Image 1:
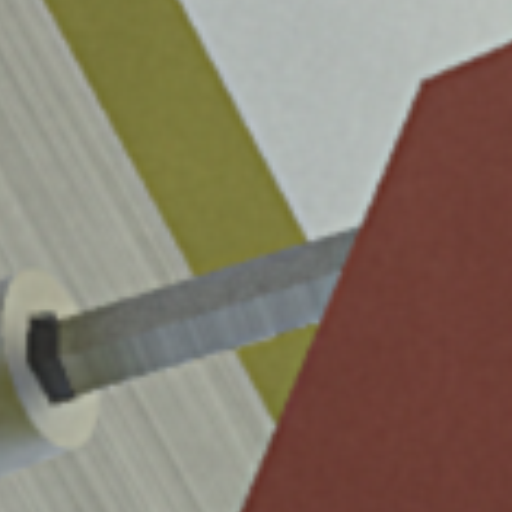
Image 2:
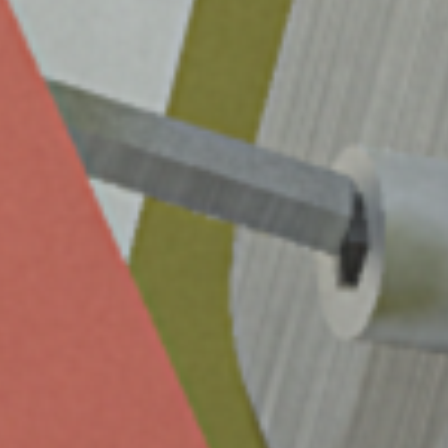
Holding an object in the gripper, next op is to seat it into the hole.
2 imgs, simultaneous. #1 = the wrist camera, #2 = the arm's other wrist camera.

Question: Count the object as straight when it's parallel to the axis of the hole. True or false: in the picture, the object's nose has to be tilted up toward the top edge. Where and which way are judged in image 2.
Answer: True
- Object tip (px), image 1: (70, 357)
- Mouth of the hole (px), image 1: (52, 357)
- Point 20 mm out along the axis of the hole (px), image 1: (371, 227)
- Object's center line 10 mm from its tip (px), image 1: (238, 305)
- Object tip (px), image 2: (341, 216)
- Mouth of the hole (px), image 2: (349, 241)
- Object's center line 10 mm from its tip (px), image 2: (170, 161)
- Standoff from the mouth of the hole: 0 mm
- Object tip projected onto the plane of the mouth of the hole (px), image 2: (348, 217)
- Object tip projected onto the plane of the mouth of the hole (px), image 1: (63, 360)
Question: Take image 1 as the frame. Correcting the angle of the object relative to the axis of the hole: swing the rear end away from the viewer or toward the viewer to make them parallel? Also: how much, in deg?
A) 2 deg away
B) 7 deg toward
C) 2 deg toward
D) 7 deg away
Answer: B
